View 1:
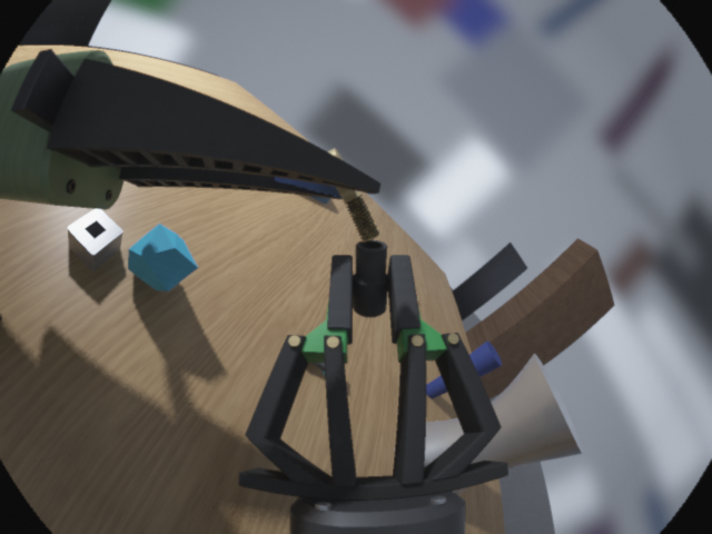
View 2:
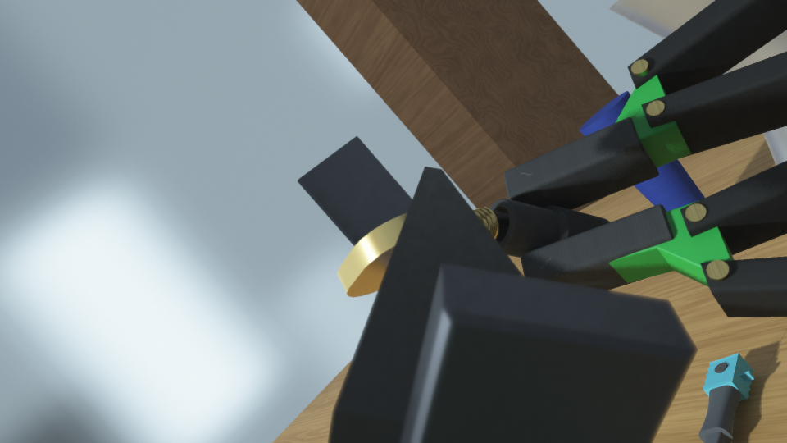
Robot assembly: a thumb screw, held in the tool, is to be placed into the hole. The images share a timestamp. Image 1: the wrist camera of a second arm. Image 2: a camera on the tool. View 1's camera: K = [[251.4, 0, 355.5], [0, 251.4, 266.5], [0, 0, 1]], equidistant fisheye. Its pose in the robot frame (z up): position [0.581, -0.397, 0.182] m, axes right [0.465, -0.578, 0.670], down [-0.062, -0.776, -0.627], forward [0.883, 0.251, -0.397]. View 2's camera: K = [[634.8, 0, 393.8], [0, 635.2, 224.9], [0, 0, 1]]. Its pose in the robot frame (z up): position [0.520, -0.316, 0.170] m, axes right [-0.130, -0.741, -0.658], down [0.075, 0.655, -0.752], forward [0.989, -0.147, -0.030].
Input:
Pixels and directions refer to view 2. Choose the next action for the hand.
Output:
Tilt the thumb screw's tail end 23° toward the top of the picture and 11° to the far side, pivoting on its tip. Then push it straight in.

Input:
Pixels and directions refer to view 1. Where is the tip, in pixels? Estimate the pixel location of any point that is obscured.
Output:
[371, 237]

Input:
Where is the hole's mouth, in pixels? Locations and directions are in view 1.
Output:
[371, 244]

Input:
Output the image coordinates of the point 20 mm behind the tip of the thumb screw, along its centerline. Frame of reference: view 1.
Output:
[353, 199]

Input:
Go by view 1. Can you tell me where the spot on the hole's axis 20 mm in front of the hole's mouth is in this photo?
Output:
[372, 203]

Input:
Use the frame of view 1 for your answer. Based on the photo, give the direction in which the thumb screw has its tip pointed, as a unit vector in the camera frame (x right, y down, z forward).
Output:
[0.42, 0.86, 0.29]

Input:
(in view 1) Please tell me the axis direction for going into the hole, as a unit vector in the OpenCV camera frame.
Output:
[0.00, 0.91, 0.42]

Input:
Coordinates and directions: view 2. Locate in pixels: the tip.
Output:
[487, 223]

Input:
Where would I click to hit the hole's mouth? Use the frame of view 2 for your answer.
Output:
[497, 225]

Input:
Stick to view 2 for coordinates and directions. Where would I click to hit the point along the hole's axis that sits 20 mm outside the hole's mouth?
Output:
[436, 211]

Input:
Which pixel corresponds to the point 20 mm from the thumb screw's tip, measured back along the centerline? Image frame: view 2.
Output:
[430, 242]

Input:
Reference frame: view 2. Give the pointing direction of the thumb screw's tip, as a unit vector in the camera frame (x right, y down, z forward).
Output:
[0.81, -0.24, 0.53]

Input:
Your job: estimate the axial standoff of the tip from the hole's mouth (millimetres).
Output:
3.5

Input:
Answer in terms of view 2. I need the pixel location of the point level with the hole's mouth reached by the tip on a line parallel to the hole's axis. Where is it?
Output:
[497, 225]

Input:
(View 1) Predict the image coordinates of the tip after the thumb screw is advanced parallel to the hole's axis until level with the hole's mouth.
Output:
[371, 244]
